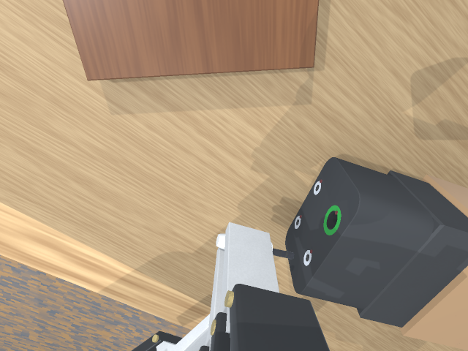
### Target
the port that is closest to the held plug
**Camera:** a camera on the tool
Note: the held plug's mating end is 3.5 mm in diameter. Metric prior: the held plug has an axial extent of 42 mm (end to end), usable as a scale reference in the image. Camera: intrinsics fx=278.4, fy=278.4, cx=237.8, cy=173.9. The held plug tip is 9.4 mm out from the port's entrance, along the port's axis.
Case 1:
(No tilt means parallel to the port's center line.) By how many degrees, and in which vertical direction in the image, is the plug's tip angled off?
2° up
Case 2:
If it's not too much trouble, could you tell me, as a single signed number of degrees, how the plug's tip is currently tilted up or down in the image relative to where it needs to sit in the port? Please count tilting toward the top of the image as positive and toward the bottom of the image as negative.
+2°
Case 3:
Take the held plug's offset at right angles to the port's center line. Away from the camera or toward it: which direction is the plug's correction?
Away from the camera.
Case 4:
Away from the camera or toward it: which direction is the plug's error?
Toward the camera.
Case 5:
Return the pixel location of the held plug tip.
(293, 256)
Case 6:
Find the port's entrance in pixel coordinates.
(307, 257)
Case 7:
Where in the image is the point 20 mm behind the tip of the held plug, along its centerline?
(258, 248)
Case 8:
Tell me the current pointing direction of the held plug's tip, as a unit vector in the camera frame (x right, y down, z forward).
[0.94, 0.25, 0.21]
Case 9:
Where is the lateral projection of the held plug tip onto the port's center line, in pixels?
(291, 253)
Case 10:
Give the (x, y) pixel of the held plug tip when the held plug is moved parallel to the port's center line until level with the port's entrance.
(309, 260)
